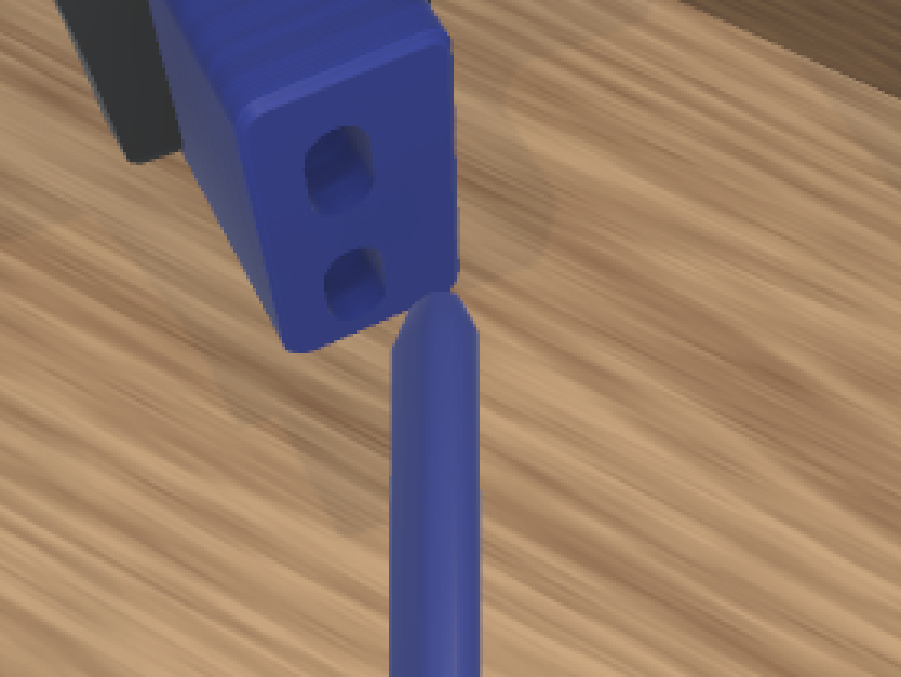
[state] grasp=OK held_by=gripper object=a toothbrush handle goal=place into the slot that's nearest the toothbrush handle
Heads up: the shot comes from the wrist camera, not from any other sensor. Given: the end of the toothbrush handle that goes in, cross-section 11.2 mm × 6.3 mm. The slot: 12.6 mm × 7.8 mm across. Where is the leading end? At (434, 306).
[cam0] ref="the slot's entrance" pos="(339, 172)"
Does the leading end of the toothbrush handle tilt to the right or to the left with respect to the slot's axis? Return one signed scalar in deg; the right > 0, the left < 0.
27
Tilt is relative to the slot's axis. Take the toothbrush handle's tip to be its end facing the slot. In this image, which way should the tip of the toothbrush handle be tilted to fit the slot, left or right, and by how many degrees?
Left, 27 degrees
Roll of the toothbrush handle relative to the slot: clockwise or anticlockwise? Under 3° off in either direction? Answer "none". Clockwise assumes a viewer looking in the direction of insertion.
Clockwise
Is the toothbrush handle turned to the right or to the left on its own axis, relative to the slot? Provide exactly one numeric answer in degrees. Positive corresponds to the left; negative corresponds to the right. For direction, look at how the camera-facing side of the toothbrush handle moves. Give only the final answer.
-30
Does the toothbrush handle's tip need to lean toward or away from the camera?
It needs to lean away from the camera.
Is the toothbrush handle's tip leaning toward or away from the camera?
It's leaning toward the camera.
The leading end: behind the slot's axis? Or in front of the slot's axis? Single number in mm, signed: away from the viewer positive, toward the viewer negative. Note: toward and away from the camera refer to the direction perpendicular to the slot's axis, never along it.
-4.4
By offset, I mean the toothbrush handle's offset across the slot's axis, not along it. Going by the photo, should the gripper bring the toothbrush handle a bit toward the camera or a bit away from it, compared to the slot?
A bit away from the camera, 4.4 mm.
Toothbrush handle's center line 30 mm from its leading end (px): (434, 599)
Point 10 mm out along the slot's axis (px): (378, 240)
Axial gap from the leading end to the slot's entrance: 23.3 mm
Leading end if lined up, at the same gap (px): (433, 335)
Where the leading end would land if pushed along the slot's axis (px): (337, 140)
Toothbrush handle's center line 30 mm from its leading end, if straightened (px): (574, 549)
